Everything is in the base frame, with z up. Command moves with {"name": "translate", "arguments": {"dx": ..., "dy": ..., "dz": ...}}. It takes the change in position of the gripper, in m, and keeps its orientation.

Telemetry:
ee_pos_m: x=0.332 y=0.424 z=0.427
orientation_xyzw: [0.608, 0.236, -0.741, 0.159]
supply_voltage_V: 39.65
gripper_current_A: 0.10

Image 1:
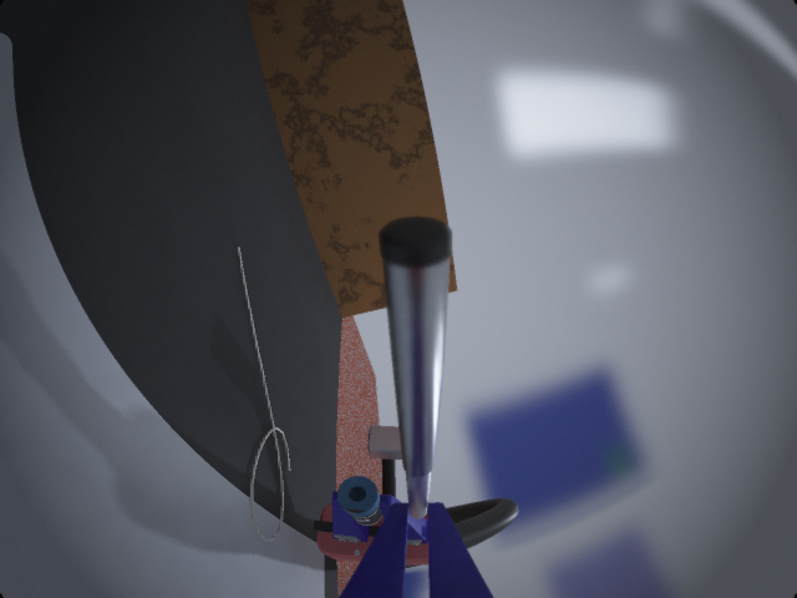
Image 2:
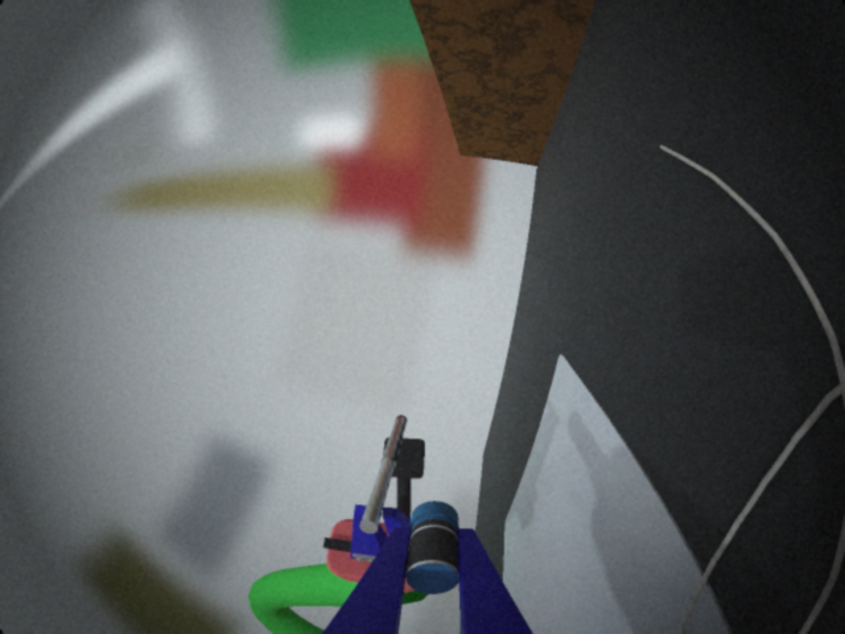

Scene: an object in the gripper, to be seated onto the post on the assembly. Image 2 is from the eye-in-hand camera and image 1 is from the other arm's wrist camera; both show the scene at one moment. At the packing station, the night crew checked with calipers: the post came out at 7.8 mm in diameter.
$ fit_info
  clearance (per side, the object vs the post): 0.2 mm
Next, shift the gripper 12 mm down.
{"name": "translate", "arguments": {"dx": 0.000, "dy": 0.000, "dz": -0.012}}
